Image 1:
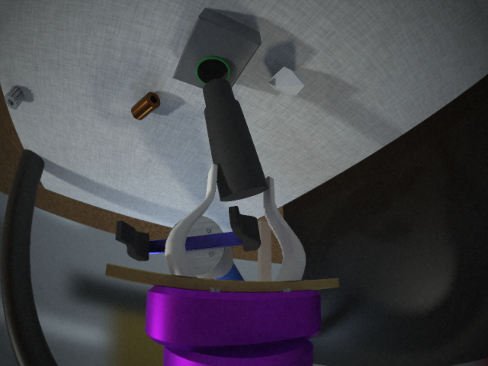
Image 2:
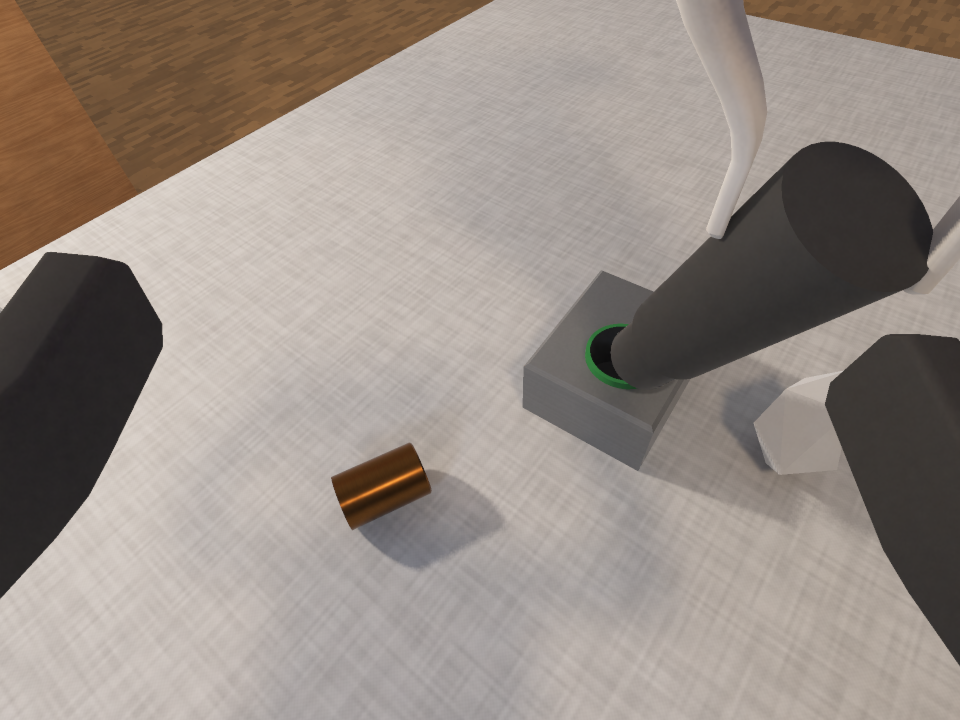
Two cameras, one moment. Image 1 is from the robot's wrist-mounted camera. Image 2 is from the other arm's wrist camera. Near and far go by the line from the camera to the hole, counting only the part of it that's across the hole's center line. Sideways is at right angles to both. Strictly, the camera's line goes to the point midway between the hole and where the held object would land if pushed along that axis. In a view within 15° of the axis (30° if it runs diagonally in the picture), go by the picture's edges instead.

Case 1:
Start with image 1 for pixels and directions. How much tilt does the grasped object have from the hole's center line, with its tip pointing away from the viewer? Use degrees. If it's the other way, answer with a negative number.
-13
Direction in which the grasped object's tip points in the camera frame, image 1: [-0.25, -0.94, 0.21]
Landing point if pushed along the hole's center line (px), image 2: (636, 373)
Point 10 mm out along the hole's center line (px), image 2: (630, 333)
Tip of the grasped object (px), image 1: (216, 87)
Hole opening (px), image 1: (212, 72)

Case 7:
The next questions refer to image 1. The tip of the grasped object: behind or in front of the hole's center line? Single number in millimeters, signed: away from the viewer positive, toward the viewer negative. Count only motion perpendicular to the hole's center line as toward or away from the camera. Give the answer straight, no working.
7

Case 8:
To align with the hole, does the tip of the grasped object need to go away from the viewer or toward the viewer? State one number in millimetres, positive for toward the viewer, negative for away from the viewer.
7
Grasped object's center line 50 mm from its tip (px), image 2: (741, 291)
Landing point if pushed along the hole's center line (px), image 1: (217, 81)
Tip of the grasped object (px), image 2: (640, 358)
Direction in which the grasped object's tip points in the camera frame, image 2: [-0.19, 0.32, 0.93]
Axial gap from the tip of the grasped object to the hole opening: 8 mm
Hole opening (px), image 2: (625, 352)

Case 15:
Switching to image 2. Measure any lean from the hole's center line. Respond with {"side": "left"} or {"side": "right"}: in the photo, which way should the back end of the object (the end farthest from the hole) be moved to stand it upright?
{"side": "left"}

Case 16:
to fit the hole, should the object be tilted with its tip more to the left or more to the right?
right

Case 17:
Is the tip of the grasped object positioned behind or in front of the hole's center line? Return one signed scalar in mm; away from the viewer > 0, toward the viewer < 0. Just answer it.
-8

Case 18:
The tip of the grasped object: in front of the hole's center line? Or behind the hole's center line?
In front
